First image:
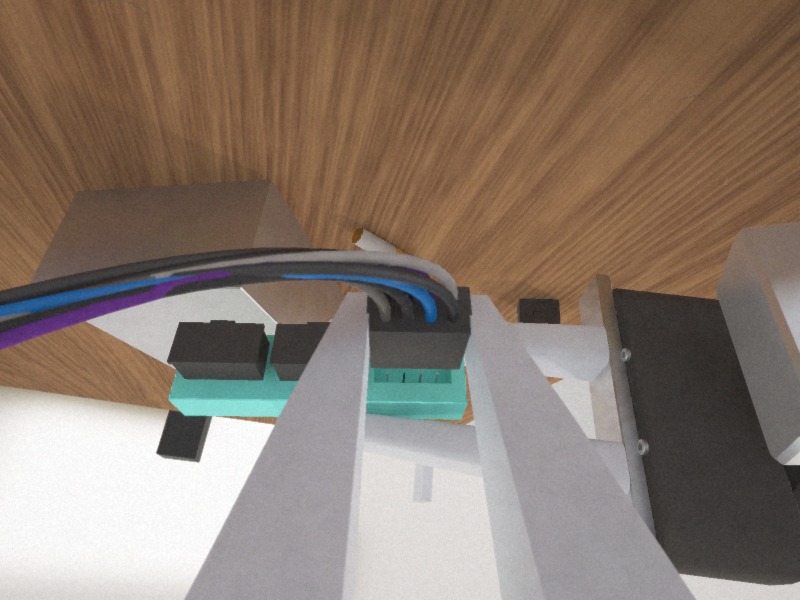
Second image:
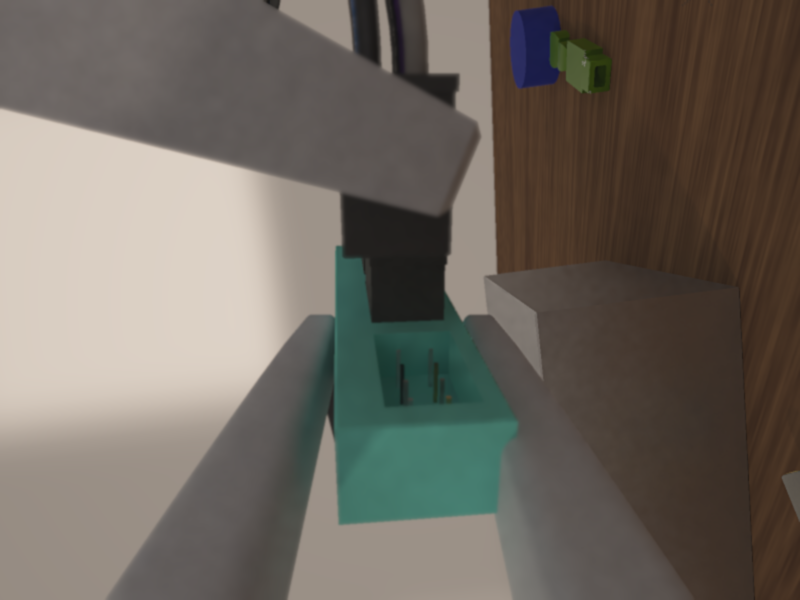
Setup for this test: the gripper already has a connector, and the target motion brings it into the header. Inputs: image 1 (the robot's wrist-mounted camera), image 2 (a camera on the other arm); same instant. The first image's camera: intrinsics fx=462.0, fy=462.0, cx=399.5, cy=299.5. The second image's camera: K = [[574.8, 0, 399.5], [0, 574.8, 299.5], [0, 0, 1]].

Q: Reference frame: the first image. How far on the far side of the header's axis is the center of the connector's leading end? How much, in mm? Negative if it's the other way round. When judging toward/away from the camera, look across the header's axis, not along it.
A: -5.4
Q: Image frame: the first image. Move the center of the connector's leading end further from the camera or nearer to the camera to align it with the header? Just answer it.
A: Further
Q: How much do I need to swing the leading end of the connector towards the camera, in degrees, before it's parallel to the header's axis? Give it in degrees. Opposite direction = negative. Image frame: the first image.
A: 0
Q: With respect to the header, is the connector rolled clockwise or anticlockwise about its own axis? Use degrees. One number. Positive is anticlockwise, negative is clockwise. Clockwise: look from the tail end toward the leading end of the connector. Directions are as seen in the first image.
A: 0
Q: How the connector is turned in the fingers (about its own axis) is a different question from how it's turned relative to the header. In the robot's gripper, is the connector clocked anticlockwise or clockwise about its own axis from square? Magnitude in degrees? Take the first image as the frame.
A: 0 degrees
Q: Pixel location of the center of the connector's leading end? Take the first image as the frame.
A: (414, 348)
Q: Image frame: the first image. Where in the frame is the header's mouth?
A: (412, 363)
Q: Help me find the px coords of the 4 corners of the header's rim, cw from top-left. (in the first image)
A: (375, 345), (449, 346), (451, 383), (374, 382)
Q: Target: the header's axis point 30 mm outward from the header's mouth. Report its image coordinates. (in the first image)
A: (417, 320)
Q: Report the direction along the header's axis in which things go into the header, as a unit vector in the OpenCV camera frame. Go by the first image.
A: [-0.03, 0.56, 0.83]
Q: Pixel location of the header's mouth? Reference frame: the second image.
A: (421, 363)
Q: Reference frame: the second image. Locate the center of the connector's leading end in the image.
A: (388, 234)
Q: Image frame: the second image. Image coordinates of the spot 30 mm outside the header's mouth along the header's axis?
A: (423, 184)
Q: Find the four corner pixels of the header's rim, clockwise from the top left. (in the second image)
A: (373, 334), (449, 330), (484, 402), (384, 407)
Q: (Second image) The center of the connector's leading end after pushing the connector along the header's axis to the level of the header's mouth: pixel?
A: (389, 363)
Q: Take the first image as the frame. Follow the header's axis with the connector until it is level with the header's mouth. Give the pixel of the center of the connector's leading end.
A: (411, 377)
